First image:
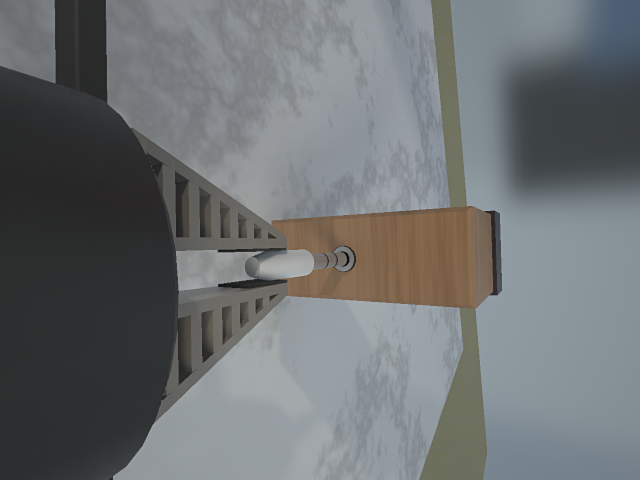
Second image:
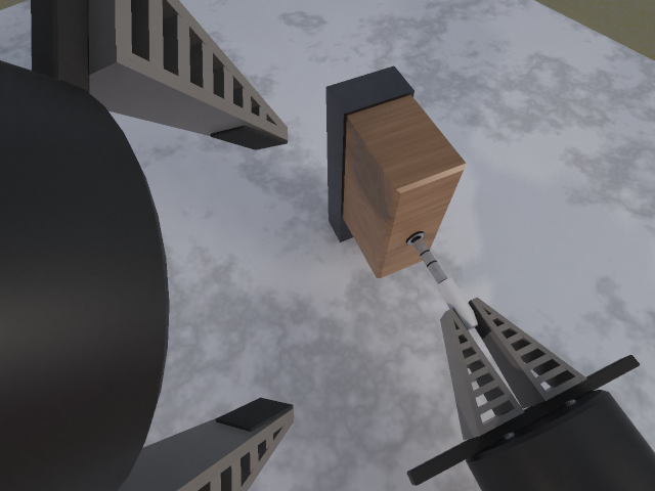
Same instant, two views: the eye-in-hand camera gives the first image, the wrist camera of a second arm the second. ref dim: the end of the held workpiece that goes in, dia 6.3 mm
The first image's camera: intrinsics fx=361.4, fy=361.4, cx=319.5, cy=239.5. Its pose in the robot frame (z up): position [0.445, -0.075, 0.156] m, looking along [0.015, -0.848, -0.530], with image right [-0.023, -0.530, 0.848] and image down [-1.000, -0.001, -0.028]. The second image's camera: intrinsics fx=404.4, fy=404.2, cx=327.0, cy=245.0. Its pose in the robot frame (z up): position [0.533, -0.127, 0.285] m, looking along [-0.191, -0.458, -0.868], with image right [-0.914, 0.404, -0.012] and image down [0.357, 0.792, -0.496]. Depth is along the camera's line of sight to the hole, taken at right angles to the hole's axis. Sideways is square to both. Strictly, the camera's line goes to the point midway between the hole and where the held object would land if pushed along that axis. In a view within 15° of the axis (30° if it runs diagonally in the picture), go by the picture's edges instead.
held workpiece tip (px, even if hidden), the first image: x=341, y=259
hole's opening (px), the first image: x=342, y=258
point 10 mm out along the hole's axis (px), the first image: x=331, y=260
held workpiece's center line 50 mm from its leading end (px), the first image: x=268, y=265
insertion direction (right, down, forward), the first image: [0.53, 0.00, 0.85]
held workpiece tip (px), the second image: x=416, y=240
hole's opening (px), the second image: x=415, y=239
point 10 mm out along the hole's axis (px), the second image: x=424, y=252
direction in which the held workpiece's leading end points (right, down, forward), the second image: [-0.40, -0.79, 0.46]
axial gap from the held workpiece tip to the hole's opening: 1 mm
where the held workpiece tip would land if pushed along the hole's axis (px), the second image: x=415, y=239
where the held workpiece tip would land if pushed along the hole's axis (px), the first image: x=342, y=258
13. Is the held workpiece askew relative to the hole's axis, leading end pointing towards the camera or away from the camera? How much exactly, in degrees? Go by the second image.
0.0°
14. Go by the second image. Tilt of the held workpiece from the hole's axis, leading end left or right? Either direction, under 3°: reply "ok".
ok
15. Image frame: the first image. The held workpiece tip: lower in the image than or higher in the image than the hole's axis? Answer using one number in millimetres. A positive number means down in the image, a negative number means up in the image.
0
